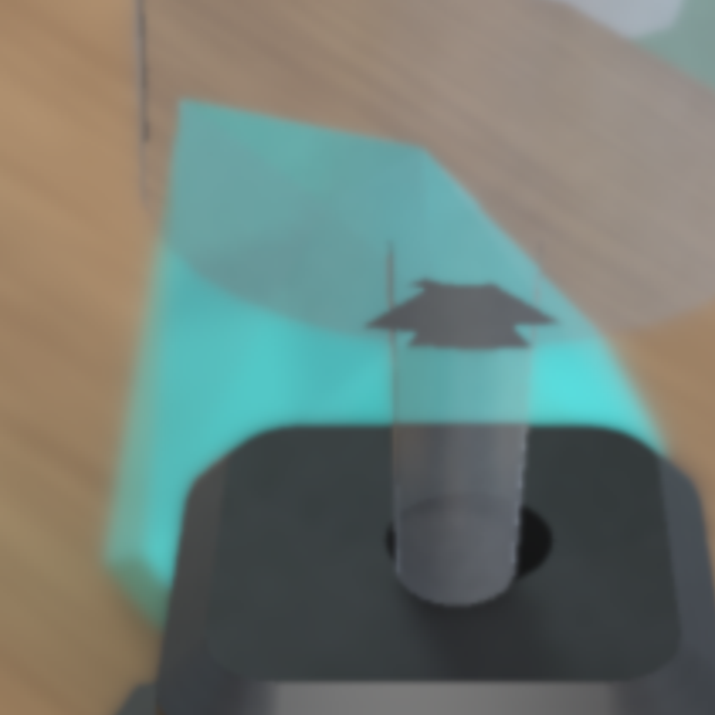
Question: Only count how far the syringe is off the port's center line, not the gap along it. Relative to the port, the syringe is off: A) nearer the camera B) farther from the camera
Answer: A

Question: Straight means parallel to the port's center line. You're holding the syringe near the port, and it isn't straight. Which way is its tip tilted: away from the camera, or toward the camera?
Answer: away

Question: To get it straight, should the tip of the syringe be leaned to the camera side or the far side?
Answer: Lean it 3° to the camera side.

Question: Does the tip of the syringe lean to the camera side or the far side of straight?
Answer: It leans to the far side, by 3°.
